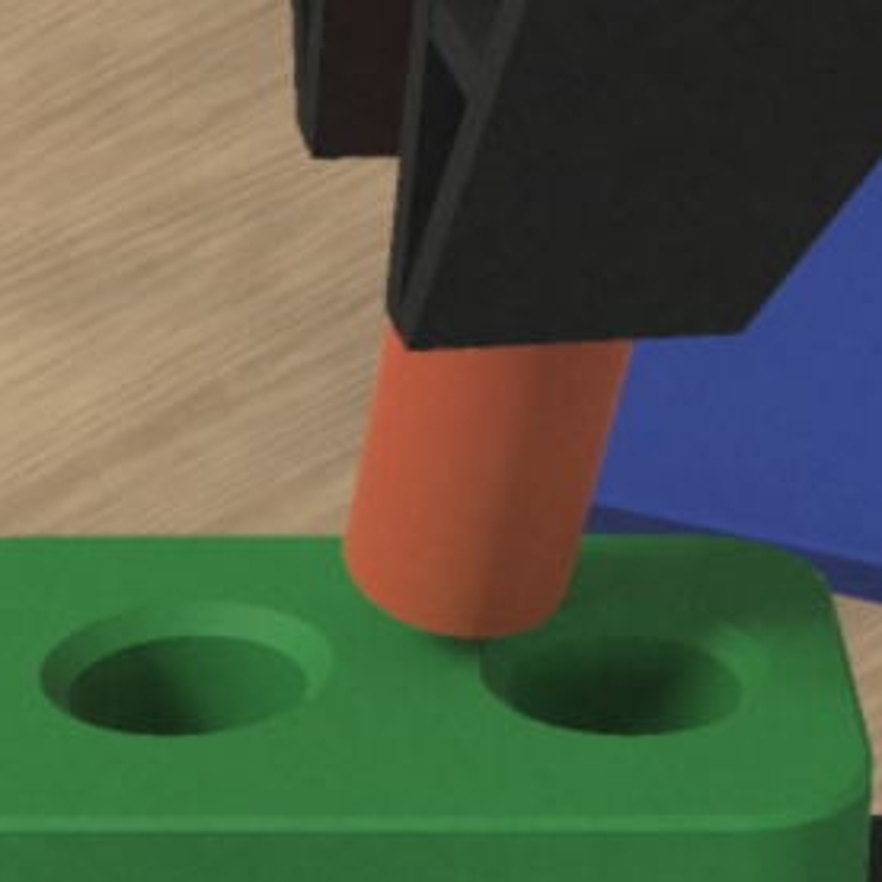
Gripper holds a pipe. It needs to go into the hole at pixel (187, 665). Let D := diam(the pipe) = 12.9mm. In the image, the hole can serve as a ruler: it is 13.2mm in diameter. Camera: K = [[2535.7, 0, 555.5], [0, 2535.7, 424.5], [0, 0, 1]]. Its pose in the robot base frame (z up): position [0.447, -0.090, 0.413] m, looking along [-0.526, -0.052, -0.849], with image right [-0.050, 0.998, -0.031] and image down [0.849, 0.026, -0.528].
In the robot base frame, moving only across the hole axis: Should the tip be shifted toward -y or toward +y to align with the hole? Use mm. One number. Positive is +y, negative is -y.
-14.4
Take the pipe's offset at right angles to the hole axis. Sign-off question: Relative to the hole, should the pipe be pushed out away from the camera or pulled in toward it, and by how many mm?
In toward the camera, 4.0 mm
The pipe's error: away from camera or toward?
Away from the camera.
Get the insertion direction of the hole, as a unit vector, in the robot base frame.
[0.59, 0.00, -0.81]
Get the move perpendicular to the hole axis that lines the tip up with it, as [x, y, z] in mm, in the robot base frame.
[5.1, -14.4, 3.8]
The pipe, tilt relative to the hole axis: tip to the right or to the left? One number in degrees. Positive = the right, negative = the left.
-10
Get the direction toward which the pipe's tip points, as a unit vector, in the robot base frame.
[0.36, -0.21, -0.91]
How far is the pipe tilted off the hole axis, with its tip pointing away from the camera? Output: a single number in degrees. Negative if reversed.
17
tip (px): (456, 559)
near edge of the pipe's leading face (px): (458, 636)
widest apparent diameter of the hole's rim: 241 px
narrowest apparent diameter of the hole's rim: 109 px
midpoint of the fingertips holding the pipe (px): (512, 225)
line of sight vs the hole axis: 63°
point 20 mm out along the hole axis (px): (168, 324)
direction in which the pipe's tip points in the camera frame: [-0.20, 0.78, 0.60]
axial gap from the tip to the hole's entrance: 4.0 mm
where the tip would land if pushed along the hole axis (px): (457, 621)
